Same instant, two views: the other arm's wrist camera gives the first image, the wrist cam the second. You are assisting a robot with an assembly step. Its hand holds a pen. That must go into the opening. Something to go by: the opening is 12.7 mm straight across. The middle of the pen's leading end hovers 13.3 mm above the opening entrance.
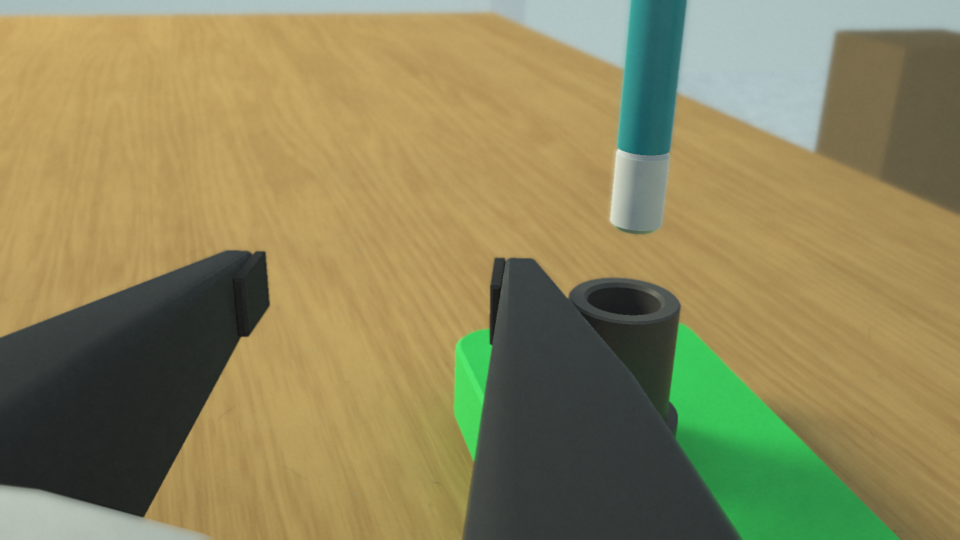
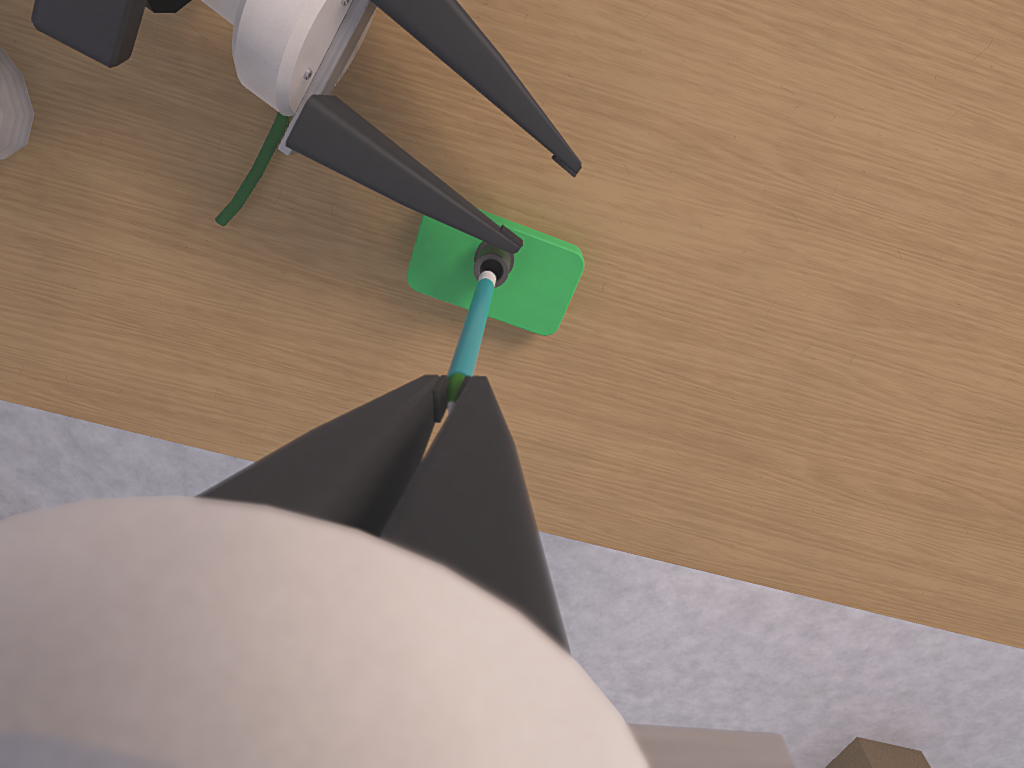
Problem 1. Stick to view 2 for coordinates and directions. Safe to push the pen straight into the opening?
Yes. It's lined up and straight, so guide it straight in.
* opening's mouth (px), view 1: (624, 298)
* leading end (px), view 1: (635, 227)
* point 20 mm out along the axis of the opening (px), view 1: (635, 188)
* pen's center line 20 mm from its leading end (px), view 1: (647, 110)
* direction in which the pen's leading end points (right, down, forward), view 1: [-0.04, 0.92, 0.38]
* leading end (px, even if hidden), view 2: (487, 278)
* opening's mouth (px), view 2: (491, 271)
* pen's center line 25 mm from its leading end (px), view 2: (483, 293)
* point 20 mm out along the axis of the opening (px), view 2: (488, 281)
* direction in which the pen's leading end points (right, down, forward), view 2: [0.04, -0.47, 0.88]
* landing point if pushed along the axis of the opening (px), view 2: (489, 271)
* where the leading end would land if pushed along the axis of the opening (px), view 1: (628, 299)
